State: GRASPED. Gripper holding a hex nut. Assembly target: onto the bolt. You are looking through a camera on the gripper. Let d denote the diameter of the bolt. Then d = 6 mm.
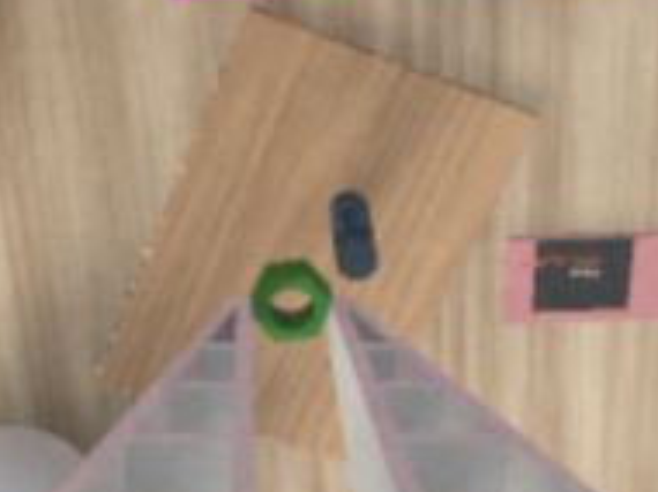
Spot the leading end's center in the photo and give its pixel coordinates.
(290, 289)
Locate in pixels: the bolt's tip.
(357, 262)
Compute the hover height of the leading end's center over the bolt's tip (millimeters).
0
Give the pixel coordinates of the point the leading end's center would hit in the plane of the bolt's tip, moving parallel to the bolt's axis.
(290, 289)
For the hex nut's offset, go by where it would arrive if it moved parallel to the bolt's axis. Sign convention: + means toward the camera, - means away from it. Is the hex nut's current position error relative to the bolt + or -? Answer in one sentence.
The error is -.
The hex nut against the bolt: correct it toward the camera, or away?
toward the camera
